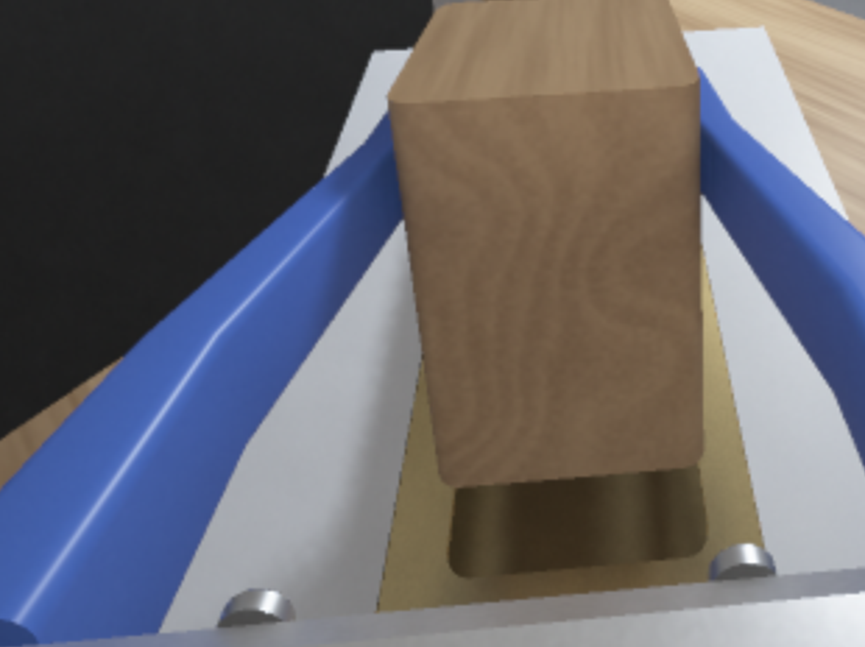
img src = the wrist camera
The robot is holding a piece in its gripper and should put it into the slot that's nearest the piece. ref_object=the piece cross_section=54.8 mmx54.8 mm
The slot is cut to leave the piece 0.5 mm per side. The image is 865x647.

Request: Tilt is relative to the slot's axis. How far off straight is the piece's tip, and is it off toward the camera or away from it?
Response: 14°, toward the camera
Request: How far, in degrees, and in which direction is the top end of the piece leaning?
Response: 2° to the right
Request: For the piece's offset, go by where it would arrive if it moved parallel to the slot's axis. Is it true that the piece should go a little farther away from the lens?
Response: No
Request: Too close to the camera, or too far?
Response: Too far.
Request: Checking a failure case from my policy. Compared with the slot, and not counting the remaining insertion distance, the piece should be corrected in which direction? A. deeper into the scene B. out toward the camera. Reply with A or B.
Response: B
